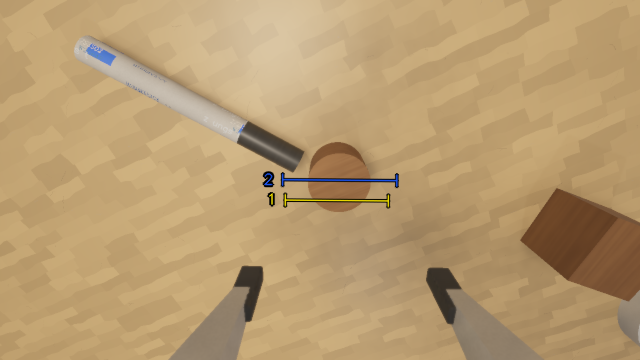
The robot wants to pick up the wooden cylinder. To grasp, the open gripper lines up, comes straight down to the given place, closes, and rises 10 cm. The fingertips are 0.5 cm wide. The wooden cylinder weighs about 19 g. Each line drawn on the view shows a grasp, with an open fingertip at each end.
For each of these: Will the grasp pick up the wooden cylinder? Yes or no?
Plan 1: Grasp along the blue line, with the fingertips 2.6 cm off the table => Yes
